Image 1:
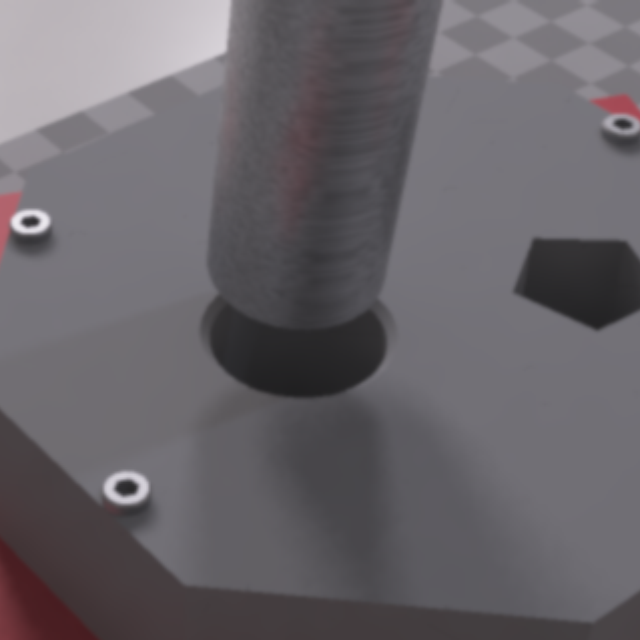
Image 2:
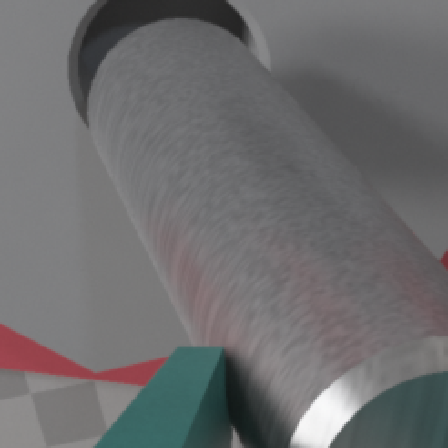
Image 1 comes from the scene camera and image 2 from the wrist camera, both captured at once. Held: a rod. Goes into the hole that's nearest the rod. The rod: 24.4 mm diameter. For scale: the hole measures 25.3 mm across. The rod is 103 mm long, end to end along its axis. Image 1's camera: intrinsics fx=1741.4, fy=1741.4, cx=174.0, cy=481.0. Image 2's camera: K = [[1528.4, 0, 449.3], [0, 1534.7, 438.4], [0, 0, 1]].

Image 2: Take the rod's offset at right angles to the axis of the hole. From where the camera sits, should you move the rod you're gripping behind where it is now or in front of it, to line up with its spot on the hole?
In front
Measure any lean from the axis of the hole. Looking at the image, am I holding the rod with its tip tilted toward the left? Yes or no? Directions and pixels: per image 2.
Yes
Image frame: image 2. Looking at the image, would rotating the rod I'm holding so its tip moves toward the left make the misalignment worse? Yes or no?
Yes
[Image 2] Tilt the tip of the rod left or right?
Right
